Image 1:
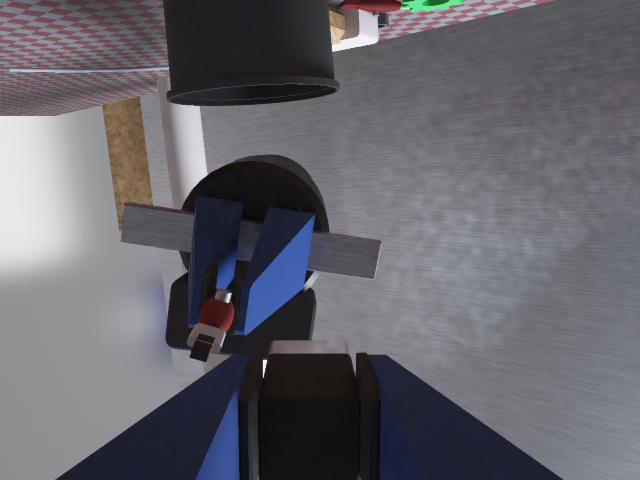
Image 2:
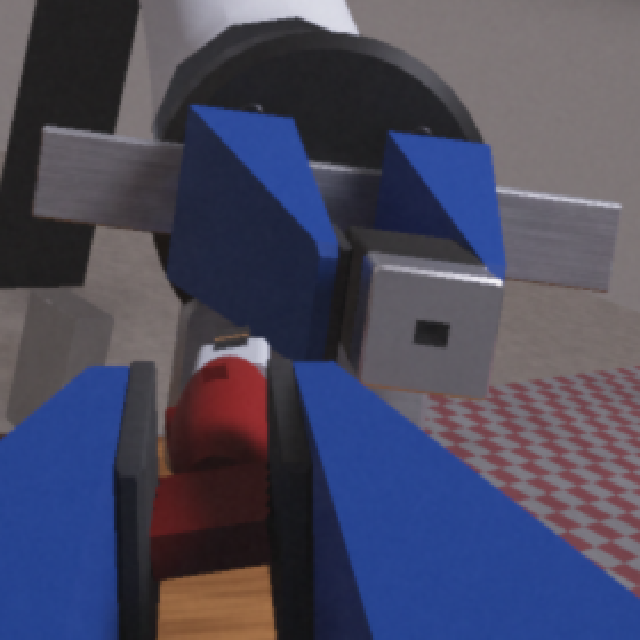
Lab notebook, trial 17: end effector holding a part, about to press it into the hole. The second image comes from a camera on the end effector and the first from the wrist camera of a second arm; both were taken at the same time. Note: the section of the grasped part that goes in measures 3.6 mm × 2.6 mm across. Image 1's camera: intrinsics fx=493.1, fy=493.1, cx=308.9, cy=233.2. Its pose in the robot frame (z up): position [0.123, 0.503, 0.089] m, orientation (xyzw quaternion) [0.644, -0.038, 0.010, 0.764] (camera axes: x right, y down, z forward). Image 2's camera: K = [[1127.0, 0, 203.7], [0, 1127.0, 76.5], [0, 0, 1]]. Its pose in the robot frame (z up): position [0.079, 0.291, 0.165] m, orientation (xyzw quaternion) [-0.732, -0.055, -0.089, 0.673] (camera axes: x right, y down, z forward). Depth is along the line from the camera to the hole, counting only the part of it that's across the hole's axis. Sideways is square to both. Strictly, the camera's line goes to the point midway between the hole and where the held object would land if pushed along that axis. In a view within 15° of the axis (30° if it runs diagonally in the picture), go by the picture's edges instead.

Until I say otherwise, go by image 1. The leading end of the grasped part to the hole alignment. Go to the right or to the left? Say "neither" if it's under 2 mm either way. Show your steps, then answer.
Leading end at (199, 354), hole at (309, 374)
Gap along the axis ≈ 4.1 mm
Pushed straight in, it lands at (194, 362)
Its miss has a component of 113.4 px to the left
Scale that way ≈ 5.16 px/mm
Offset = 113.4 / 5.16 = 22.0 mm
So: right

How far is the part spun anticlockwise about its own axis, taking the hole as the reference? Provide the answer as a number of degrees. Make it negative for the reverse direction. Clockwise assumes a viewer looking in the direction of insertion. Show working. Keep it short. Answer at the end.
Across its leading end, its midline runs from (190, 352) to (208, 356)
Matched to the hole, that would run from (190, 354) to (208, 354)
So it's rolled about 17° anticlockwise
So: +17

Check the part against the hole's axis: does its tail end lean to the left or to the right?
left

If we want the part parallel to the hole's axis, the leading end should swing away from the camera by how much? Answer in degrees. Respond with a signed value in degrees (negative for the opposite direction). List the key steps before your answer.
Leading end at (199, 354)
50 mm back along its center line: (224, 299)
If it were straight, that would be at (236, 291)
The difference has a component of 10.7 px further from the camera
At about 3.2 px/mm, that's 10.7 / 3.2 = 3.3 mm
Its tail end leans asin(3.3 / 50) = 4° that way, so its leading end points nearer to the camera
So: +4
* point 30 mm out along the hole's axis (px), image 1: (309, 324)
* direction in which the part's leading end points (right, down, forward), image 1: [0.07, 0.09, -0.99]
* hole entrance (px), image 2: (431, 333)
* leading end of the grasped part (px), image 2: (234, 339)
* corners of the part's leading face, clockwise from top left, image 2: (216, 330), (249, 325), (253, 348), (220, 353)
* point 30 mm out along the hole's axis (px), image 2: (506, 431)
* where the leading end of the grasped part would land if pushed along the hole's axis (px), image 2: (233, 328)

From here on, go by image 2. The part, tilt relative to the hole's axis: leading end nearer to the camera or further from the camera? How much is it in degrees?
5° further

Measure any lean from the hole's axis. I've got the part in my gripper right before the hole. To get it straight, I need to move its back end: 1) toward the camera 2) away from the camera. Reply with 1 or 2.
2
